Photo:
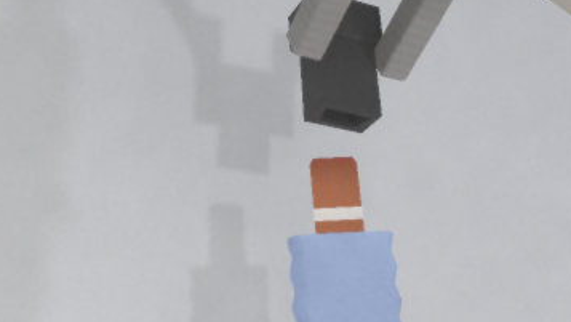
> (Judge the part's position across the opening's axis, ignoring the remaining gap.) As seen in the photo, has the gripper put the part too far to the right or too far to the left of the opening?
It has put it too far to the left.

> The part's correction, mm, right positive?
3.0 mm

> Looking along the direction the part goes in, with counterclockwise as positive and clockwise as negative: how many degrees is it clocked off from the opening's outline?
25°

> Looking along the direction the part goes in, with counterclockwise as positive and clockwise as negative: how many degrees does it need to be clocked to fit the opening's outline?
-25°

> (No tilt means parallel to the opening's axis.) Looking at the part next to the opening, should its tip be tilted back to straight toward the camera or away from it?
Its tip should be tilted back away from the camera.

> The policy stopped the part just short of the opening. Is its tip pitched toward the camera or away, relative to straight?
Its tip is pitched toward the camera.

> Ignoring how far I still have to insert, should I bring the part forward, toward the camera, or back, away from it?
I should bring it back.

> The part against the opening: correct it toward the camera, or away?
away

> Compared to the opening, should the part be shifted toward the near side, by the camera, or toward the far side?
Toward the far side, 2.3 mm.
